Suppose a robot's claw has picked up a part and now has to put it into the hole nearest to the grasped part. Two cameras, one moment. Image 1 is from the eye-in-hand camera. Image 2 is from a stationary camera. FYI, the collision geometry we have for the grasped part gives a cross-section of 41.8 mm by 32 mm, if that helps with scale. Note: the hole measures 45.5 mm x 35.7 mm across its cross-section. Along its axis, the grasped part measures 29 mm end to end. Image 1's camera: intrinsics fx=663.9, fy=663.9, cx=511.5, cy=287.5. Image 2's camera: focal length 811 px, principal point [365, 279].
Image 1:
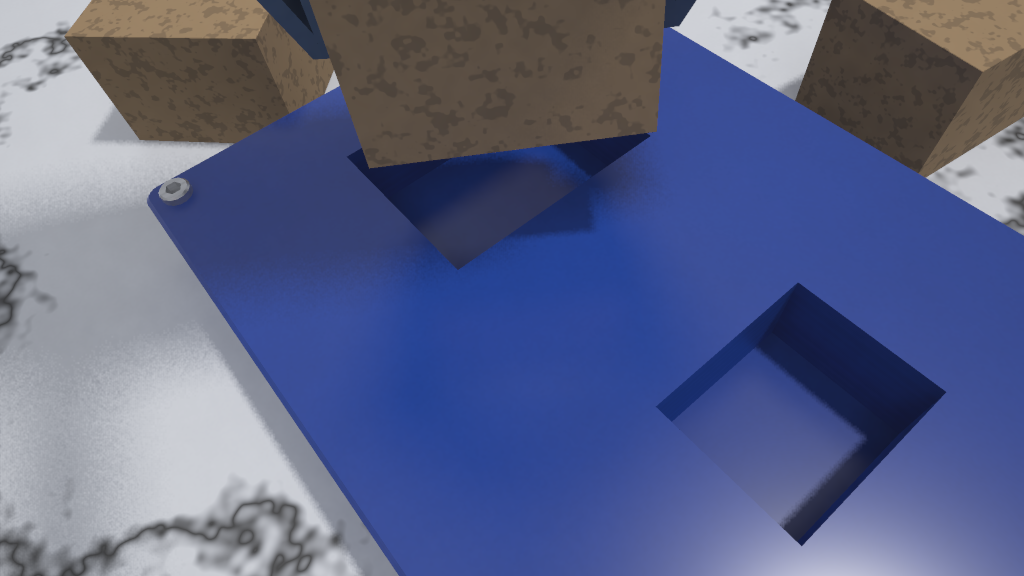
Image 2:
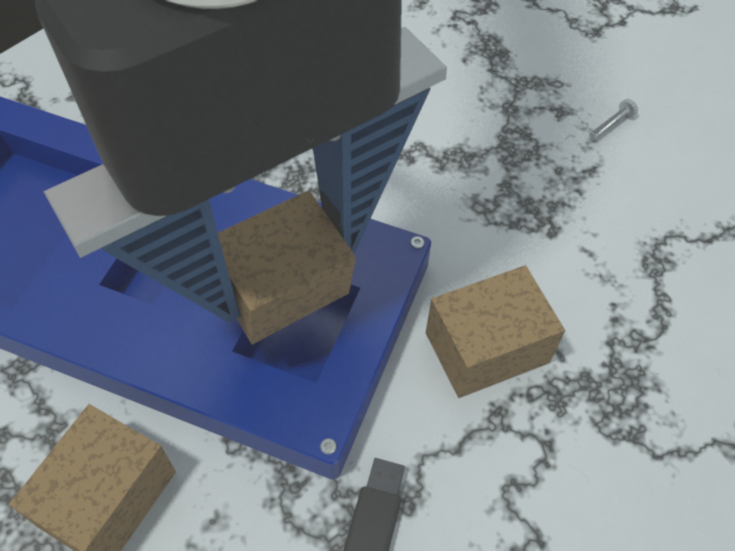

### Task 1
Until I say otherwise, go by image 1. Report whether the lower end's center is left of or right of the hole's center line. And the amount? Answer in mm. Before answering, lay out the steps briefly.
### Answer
Lower end at [505, 87], hole at [497, 146]
Gap along the axis ≈ 19.1 mm
Pushed straight in, it lands at [513, 170]
Its miss has a component of 14.0 px right
Scale that way ≈ 5.36 px/mm
Offset = 14.0 / 5.36 = 2.6 mm
Answer: Right, 2.6 mm

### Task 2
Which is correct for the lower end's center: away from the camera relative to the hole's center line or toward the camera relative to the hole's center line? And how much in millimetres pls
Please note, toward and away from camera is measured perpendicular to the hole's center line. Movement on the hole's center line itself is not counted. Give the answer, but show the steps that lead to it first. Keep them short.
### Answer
Image 1: lower end at [505, 87], hole at [497, 146]
Image 2: lower end at [280, 285], hole at [297, 318]
Let g be the gap along the axis, d the offset away from image 1's camera, and s the offset to the right in image 1
s ≈ 2.6 mm
In image 1 it looks 9.0 mm out along the axis: 0.72 g + 0.7 d - 0.01 s = 9.0
In image 2 it looks 13.5 mm out along the axis: 0.48 g - 0.79 d - 0.38 s = 13.5
Solving: g = 19.1 mm, d = -6.7 mm
Answer: Toward, 6.7 mm

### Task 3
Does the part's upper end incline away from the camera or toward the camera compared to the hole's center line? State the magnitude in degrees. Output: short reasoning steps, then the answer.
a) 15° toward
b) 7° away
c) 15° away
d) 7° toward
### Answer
If it were straight, the part would be seen about 50° from end-on
It's seen about 57° from end-on
Its upper end leans 57 - 50 = 7° away from the camera, so its lower end points toward the camera
Answer: b

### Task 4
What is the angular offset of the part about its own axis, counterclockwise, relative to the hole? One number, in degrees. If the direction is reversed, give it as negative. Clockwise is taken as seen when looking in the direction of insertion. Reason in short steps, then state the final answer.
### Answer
Across its lower end, its midline runs from [377, 104] to [636, 70]
Matched to the hole, that would run from [397, 148] to [601, 33]
So it's rolled about 36° clockwise
Answer: -36

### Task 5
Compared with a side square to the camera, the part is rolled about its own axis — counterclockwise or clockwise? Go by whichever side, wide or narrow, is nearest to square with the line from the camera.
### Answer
Clockwise

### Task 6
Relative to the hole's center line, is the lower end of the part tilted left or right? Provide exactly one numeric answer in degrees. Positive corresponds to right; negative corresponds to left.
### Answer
+2

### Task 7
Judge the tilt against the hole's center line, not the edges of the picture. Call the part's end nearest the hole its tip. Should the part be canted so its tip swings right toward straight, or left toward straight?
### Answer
Left
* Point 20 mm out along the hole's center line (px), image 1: [486, 58]
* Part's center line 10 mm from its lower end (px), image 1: [497, 29]
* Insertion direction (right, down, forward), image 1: [0.07, 0.55, 0.83]
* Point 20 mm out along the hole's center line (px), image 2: [295, 293]
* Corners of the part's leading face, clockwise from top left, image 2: [210, 276], [305, 230], [348, 293], [252, 344]
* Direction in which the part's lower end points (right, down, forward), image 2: [-0.11, 0.45, 0.89]
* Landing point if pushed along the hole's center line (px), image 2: [283, 309]

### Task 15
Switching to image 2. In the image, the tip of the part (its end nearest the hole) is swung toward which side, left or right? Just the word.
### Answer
left

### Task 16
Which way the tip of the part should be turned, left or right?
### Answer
It should be turned to the right.
